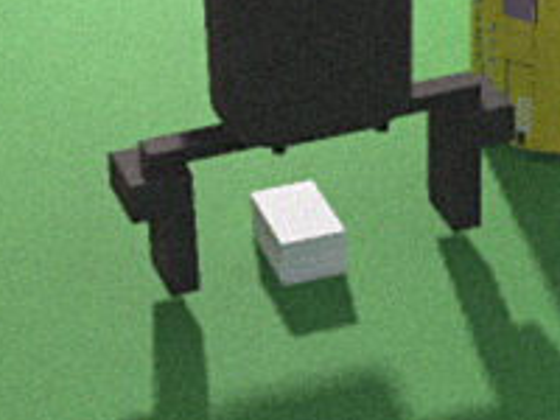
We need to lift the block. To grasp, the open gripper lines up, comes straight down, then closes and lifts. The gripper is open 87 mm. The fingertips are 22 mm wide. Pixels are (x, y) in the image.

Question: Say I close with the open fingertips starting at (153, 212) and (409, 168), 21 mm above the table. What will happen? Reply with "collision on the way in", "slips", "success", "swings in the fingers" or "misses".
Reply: misses
